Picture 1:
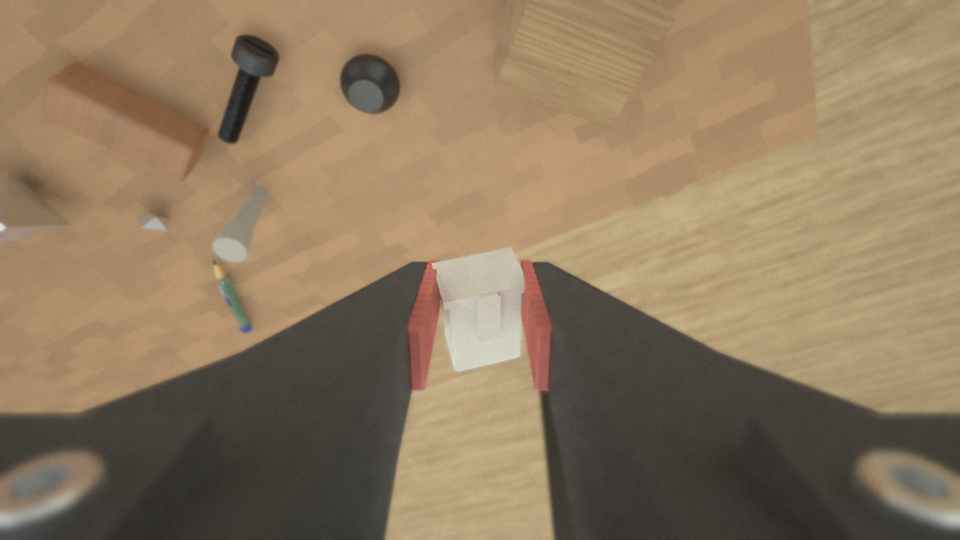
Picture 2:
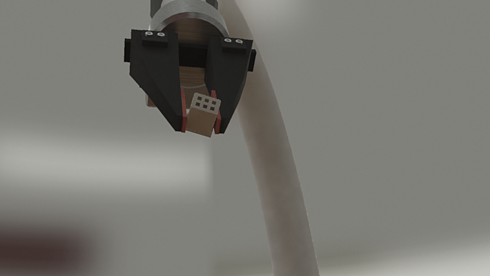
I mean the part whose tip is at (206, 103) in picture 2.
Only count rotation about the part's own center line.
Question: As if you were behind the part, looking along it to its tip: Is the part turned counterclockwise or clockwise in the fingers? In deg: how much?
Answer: 15° counterclockwise
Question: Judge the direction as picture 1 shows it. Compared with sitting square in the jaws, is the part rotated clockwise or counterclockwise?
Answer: Counterclockwise
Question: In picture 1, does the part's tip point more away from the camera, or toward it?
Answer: Away
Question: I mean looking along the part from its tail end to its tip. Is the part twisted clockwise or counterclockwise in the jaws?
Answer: Counterclockwise
